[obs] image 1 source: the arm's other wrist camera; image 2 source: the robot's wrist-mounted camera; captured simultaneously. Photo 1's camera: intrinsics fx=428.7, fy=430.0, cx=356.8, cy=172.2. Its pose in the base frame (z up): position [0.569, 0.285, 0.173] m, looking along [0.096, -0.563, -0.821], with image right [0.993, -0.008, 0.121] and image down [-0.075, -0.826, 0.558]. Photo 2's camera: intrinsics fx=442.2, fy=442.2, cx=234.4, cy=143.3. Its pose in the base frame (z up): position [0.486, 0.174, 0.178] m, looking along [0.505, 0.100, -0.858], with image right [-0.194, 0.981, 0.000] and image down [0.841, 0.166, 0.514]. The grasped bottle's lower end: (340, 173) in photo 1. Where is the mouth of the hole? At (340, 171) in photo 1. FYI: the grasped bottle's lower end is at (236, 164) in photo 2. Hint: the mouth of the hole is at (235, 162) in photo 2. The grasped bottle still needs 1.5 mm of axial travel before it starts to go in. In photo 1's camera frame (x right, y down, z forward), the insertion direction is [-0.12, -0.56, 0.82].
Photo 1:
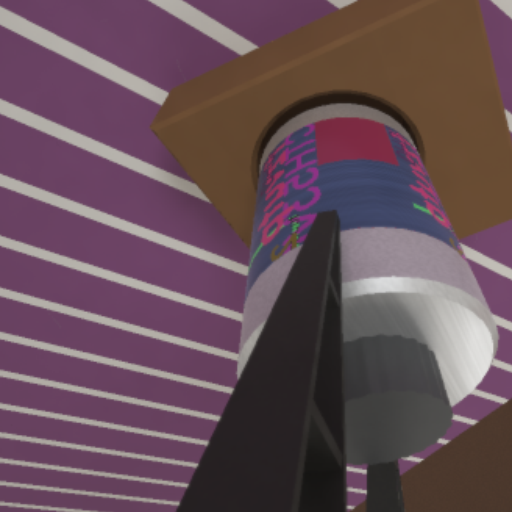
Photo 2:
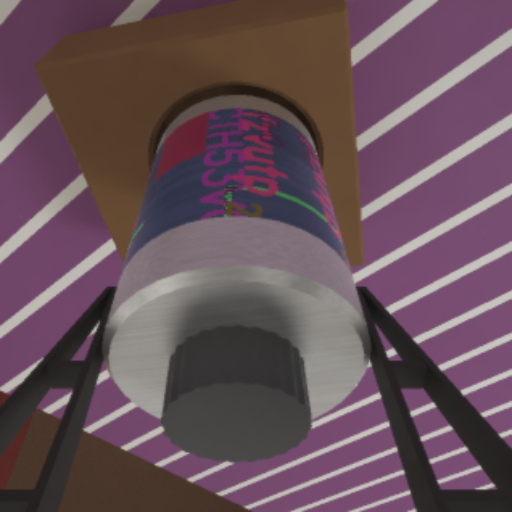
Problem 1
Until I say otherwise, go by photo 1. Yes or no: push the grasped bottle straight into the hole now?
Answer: Yes. It's lined up and straight, so guide it straight in.
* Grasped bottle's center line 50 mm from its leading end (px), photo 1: (355, 270)
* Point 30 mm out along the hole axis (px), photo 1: (348, 222)
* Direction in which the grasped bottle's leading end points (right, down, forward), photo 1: [-0.12, -0.56, 0.82]
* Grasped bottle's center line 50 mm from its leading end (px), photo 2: (236, 262)
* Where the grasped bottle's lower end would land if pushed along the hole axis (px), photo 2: (236, 162)
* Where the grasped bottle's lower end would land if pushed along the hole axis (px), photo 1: (339, 171)
